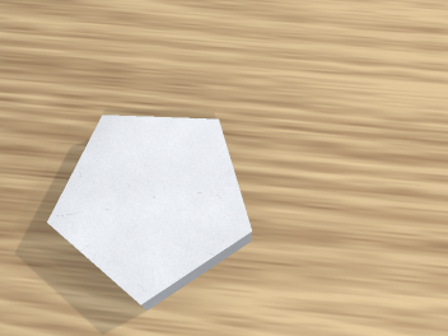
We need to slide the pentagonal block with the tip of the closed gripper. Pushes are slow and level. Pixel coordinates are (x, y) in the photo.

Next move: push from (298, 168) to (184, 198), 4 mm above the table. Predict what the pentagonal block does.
It slides along with almost no turn.

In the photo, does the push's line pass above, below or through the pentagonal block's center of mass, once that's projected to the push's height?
Through it

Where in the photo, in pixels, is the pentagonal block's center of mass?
(155, 200)

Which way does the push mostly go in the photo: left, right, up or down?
left
